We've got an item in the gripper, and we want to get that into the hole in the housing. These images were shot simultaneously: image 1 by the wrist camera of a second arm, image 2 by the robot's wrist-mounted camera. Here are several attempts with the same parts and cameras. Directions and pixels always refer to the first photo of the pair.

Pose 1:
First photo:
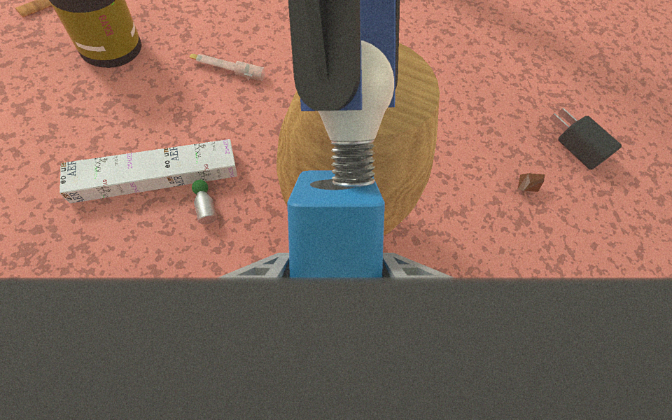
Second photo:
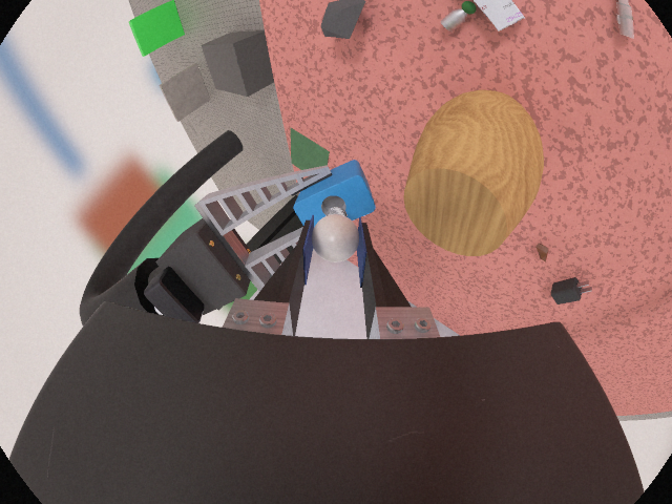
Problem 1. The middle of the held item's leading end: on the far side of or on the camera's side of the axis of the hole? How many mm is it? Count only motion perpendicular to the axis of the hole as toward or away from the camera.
Camera's side, 0.9 mm
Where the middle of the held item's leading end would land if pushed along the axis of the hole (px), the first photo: (353, 184)
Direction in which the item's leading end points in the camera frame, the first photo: [0.03, 0.96, 0.26]

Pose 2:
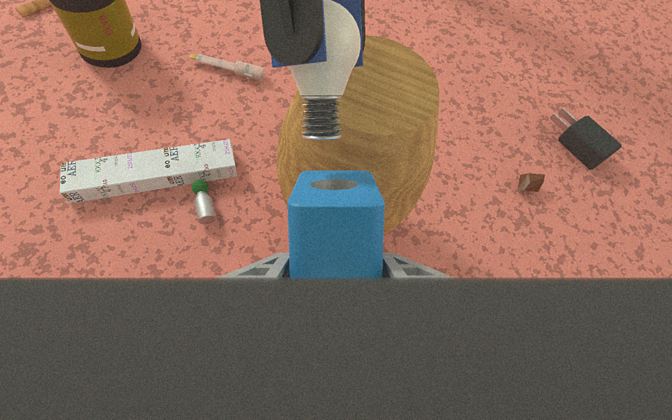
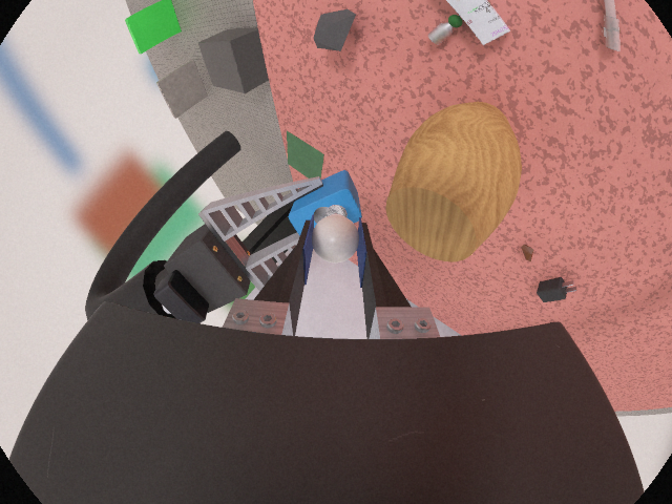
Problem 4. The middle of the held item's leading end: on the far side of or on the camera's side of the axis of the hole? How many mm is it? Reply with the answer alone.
Far side, 11.7 mm
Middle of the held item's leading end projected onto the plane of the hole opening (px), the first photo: (322, 176)
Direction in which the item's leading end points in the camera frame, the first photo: [0.00, 0.96, 0.28]

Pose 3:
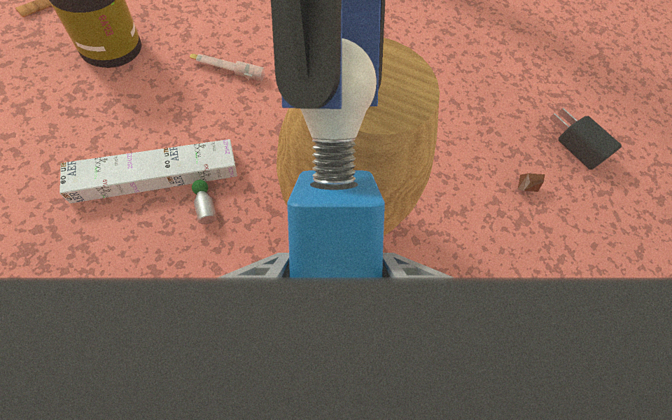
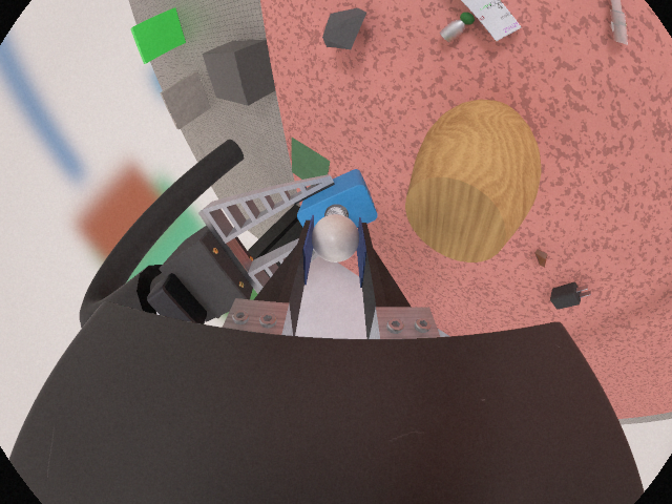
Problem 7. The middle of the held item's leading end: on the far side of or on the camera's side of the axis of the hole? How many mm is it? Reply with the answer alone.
0.0 mm
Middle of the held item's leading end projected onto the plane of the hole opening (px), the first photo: (334, 184)
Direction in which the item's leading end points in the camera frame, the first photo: [0.00, 0.96, 0.28]

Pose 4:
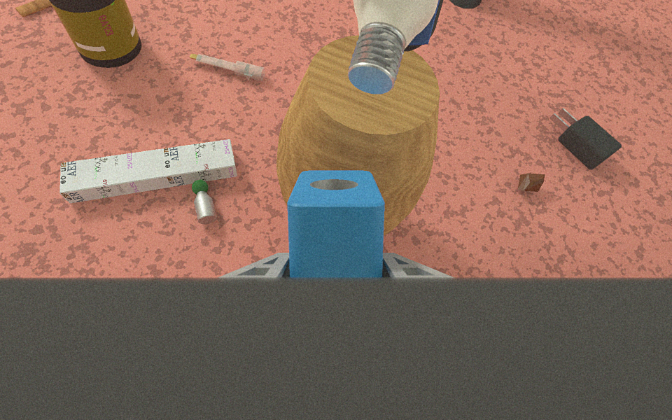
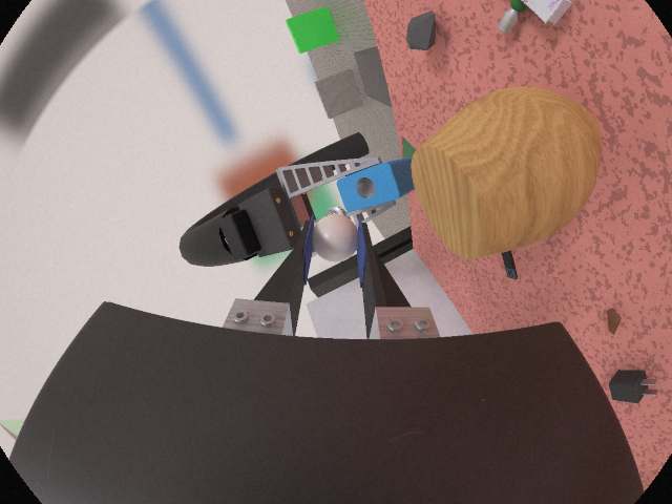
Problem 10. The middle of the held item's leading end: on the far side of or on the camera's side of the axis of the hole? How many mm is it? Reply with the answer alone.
Camera's side, 7.2 mm
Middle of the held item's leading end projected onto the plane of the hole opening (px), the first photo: (367, 189)
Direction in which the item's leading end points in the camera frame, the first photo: [-0.28, 0.93, -0.25]

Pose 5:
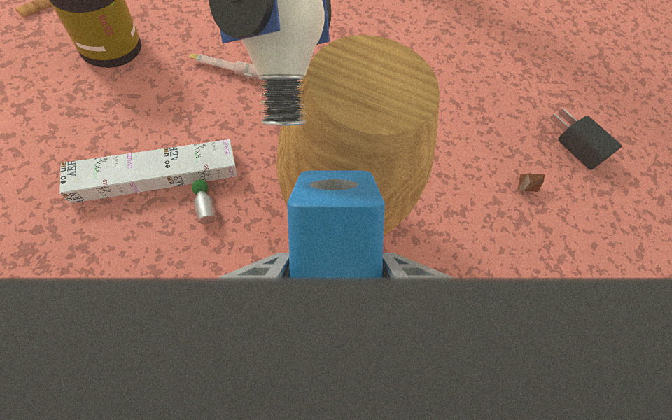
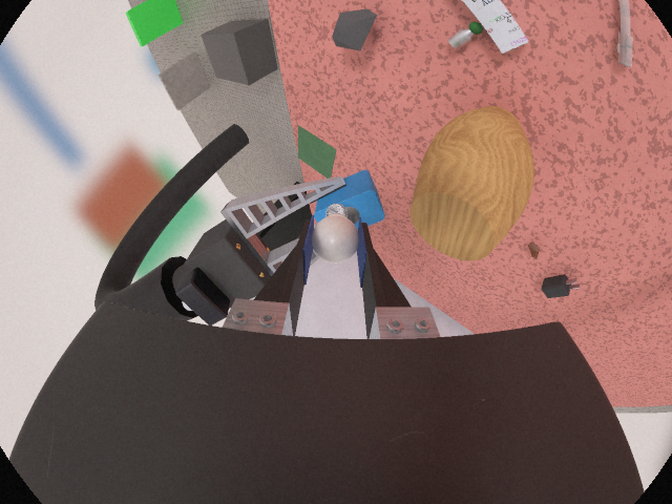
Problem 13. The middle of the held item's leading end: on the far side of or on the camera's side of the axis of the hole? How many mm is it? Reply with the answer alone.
Camera's side, 1.0 mm
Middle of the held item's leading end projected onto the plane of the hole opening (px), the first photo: (286, 185)
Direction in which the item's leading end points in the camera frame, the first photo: [0.00, 0.96, 0.29]

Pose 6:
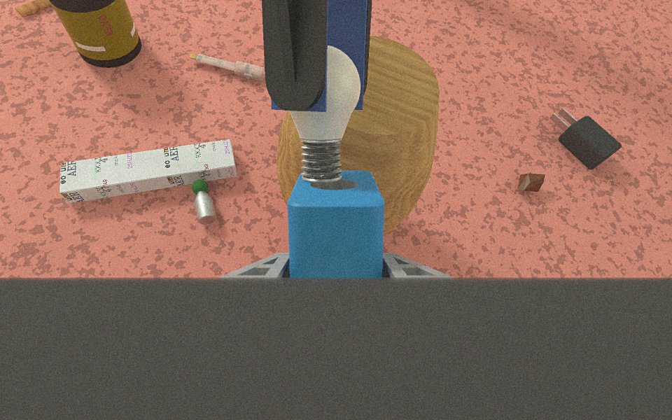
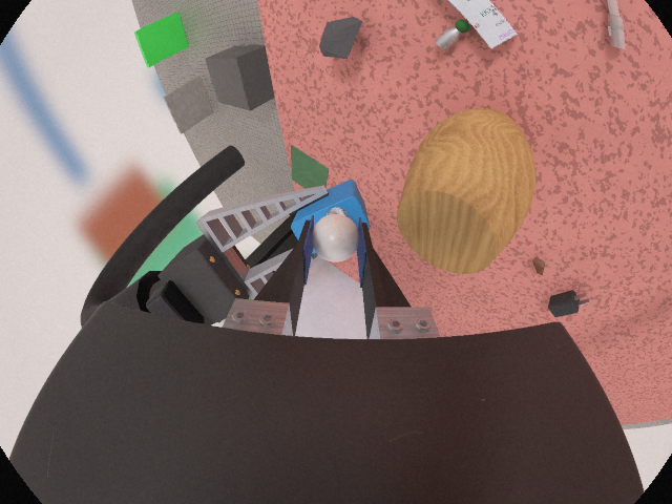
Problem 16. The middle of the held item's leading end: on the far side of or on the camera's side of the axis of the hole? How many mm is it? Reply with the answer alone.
Far side, 7.6 mm
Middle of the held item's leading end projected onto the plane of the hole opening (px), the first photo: (321, 179)
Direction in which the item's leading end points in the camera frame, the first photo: [0.00, 0.96, 0.28]
